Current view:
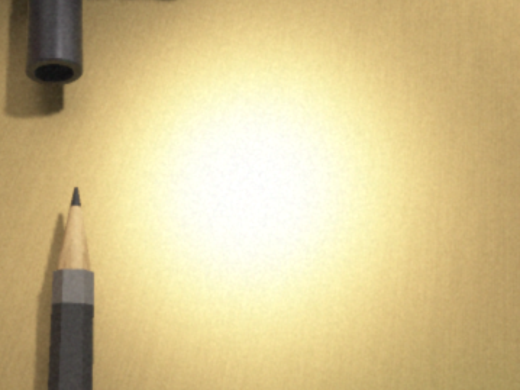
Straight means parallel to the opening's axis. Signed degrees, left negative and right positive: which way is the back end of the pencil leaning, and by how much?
-2°

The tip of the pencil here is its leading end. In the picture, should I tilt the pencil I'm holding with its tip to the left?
Yes

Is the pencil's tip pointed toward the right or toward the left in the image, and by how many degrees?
Toward the right, 2°

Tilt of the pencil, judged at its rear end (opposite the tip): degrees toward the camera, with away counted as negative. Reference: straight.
-2°

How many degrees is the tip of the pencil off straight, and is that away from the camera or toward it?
2°, toward the camera

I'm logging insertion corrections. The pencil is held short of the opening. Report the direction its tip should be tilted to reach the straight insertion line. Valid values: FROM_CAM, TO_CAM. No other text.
FROM_CAM

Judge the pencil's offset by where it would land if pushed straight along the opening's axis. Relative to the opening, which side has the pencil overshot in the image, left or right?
Right

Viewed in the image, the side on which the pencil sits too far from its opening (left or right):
Right

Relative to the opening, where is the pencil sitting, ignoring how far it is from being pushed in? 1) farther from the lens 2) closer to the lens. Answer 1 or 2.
1

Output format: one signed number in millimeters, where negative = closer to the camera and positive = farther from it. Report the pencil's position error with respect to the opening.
3.6

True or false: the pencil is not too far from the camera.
False
